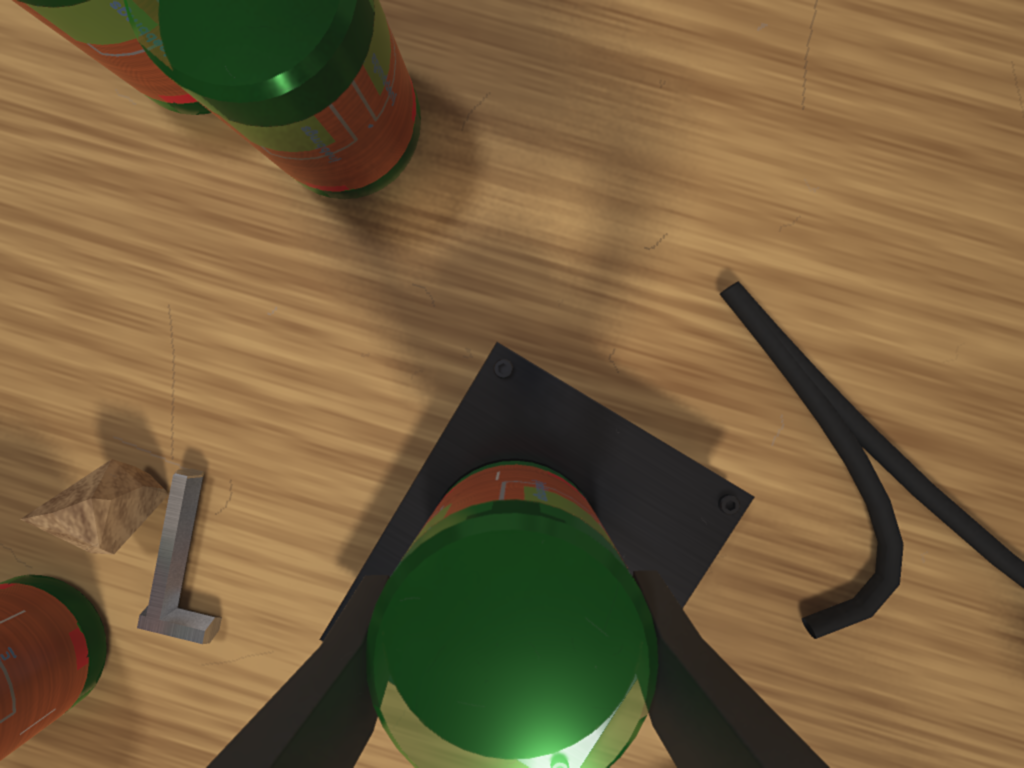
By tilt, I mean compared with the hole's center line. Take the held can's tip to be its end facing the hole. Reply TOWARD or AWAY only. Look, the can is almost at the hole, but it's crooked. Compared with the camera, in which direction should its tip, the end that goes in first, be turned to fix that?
TOWARD
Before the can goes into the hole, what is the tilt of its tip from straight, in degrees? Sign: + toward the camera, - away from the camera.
-2°
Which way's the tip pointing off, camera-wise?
Away from the camera.
